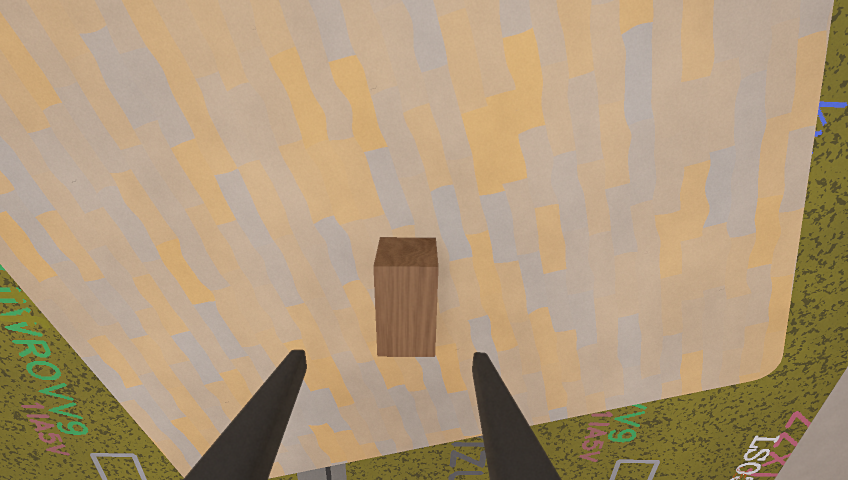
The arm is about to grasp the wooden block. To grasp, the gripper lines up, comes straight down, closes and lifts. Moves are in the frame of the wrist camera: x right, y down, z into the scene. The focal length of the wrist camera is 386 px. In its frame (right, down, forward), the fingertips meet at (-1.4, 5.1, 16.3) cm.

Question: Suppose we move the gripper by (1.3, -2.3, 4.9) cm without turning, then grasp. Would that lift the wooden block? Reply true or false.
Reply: true

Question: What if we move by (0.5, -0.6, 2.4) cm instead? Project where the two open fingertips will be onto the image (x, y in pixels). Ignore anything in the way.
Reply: (330, 332) and (475, 334)

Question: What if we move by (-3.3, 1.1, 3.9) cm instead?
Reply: (265, 357) and (399, 359)
